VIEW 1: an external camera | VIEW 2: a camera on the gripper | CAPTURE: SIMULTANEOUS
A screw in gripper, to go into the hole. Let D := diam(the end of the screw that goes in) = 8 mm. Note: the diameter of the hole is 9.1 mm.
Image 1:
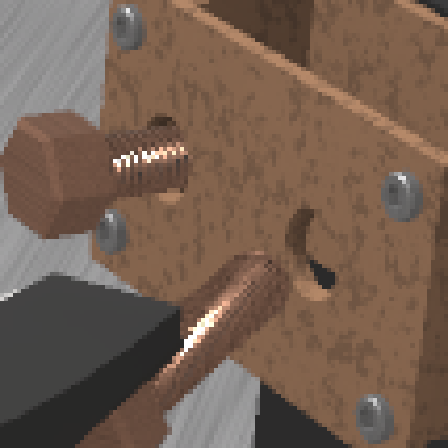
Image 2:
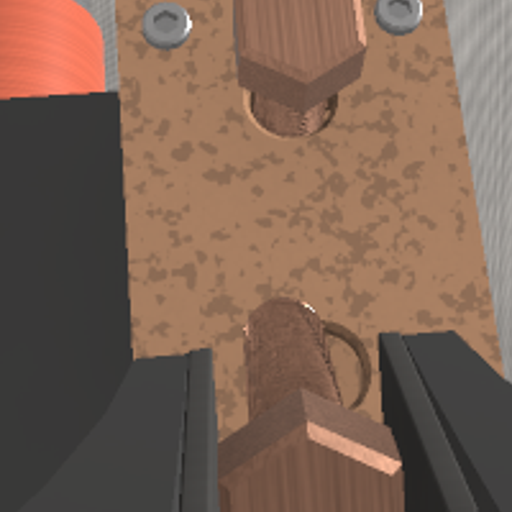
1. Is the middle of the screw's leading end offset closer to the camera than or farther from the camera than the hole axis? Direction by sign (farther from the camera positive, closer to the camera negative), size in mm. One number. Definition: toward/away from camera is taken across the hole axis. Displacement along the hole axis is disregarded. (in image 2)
1.5
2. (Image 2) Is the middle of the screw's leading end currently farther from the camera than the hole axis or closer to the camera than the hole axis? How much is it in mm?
1.5 mm farther
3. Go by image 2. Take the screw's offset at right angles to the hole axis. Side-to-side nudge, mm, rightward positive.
4.3 mm
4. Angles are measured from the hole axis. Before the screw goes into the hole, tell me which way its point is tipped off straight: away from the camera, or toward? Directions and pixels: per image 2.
Away
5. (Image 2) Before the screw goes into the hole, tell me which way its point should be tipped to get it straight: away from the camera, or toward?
Toward
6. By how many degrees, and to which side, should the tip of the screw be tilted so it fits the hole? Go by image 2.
7° to the right
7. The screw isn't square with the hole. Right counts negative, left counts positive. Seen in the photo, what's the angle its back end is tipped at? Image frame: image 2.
-7°
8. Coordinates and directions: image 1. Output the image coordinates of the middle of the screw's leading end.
(259, 282)
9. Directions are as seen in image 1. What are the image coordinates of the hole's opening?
(311, 254)
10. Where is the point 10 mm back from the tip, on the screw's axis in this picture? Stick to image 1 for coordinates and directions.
(221, 315)
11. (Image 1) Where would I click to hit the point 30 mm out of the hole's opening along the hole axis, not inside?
(78, 294)
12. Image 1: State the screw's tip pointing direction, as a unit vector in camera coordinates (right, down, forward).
[0.43, -0.38, 0.82]
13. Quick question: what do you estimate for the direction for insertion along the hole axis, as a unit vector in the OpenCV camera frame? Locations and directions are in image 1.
[0.84, -0.16, 0.52]
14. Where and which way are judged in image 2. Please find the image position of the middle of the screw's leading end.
(283, 334)
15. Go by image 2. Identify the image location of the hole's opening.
(319, 370)
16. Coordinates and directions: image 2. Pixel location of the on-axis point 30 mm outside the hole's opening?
(344, 277)
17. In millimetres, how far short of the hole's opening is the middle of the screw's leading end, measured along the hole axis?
4.8 mm
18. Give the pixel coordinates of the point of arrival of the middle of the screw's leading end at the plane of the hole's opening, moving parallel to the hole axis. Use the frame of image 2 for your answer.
(281, 347)
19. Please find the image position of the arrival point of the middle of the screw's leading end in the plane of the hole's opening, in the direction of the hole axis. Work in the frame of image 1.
(294, 276)
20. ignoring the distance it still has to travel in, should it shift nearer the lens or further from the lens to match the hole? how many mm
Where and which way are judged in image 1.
nearer the lens, 4.1 mm
